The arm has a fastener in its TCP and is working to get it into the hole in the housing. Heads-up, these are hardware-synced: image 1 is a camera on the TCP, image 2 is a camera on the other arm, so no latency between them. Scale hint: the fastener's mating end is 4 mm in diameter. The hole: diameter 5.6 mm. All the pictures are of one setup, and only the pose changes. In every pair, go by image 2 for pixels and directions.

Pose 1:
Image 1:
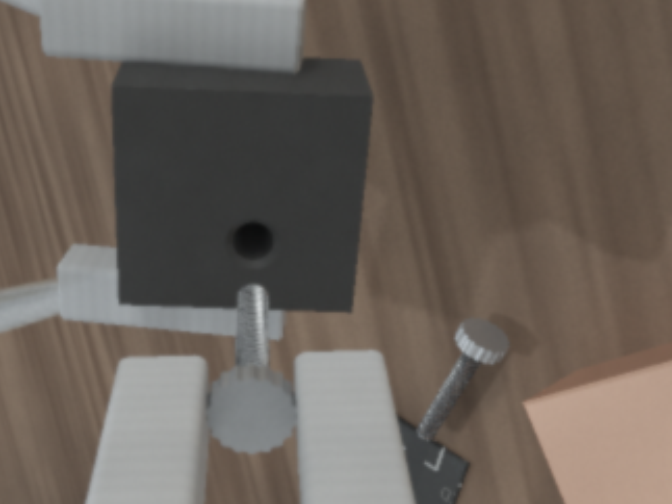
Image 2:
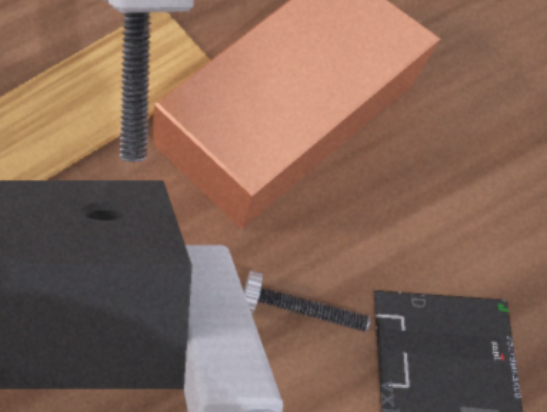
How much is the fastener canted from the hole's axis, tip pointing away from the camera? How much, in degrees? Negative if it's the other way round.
0
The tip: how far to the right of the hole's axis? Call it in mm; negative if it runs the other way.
4
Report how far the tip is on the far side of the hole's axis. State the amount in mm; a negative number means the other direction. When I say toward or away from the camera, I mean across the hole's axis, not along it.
0
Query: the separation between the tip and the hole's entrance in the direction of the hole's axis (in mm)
8 mm

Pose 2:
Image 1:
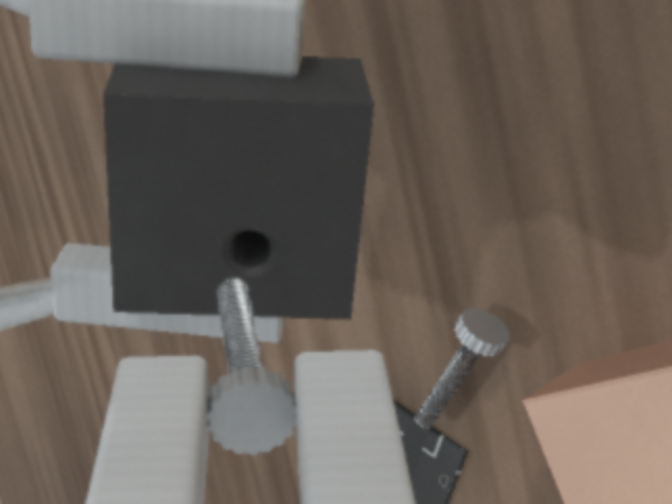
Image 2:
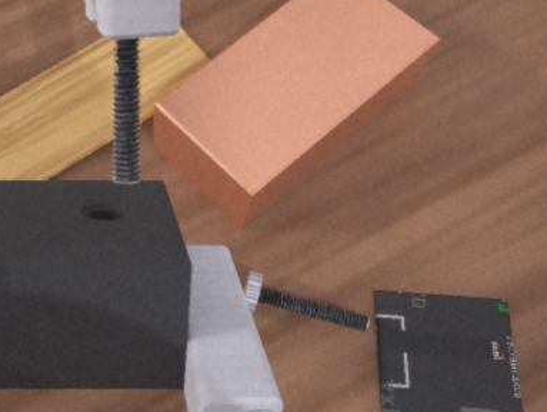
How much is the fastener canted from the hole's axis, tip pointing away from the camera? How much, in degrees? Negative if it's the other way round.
-6
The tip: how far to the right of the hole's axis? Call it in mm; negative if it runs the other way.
3
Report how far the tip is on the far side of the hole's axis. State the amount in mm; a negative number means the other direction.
-2
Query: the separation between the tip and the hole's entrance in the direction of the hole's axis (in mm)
5 mm

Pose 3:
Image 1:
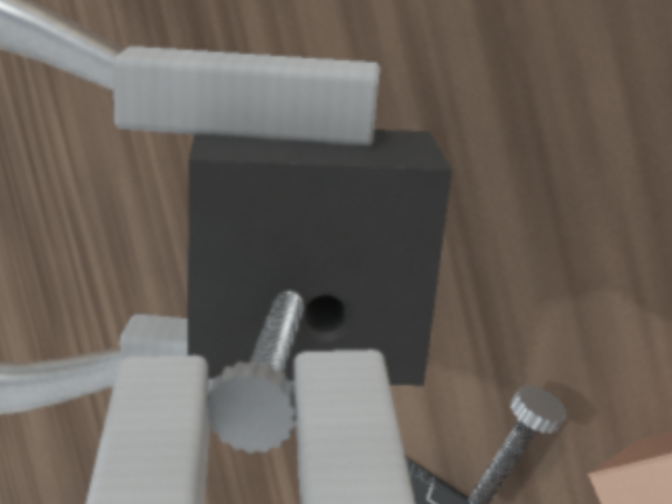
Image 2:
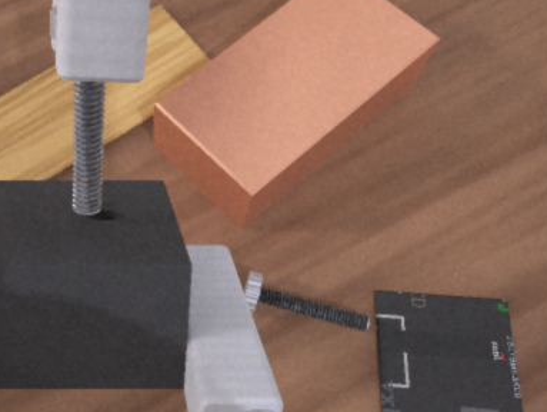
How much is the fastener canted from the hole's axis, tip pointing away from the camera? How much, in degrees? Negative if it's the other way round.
10
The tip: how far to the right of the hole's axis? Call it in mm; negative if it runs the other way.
-3
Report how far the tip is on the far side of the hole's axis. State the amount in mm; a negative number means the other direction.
-5
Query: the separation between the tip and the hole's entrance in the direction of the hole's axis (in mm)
2 mm

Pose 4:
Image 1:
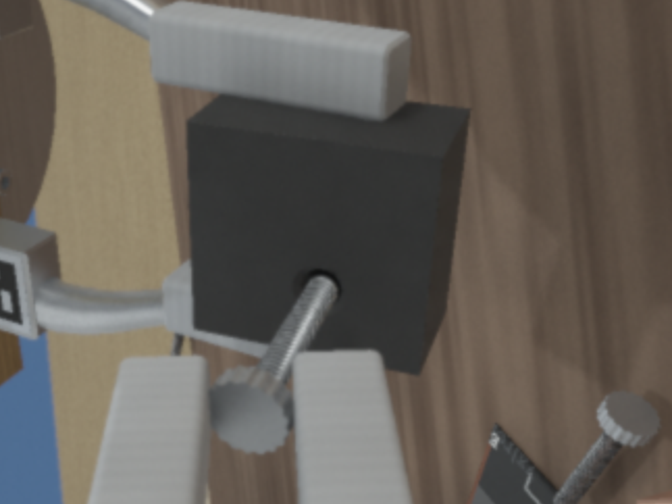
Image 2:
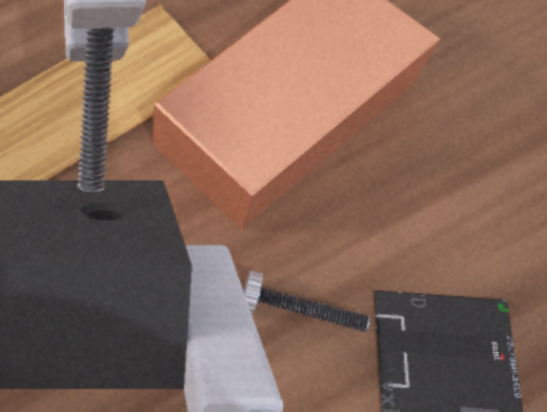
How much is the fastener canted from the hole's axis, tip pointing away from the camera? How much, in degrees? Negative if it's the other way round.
0
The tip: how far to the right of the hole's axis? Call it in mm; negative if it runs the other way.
-2
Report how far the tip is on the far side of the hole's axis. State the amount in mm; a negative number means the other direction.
1
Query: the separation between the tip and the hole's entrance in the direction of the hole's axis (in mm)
3 mm

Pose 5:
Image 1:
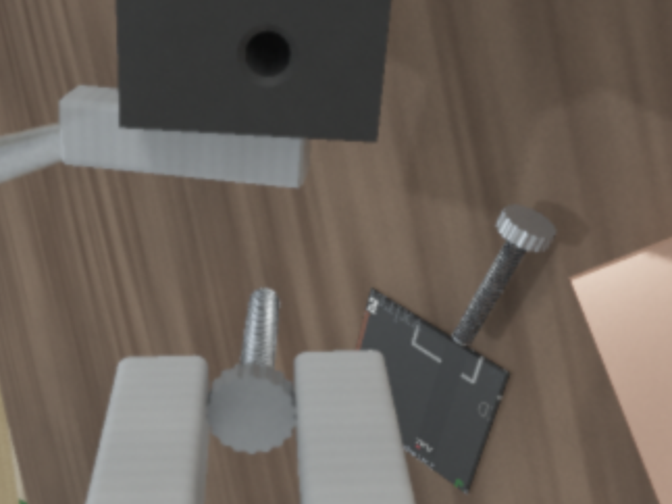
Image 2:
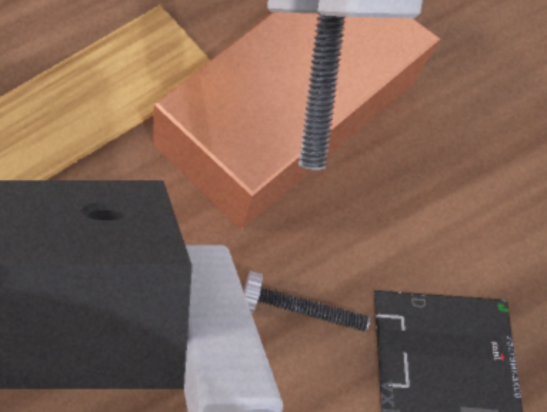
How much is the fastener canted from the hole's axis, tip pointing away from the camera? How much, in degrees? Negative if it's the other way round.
0
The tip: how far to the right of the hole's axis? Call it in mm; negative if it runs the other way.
29
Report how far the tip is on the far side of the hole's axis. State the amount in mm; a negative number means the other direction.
7
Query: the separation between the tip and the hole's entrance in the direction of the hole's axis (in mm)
6 mm
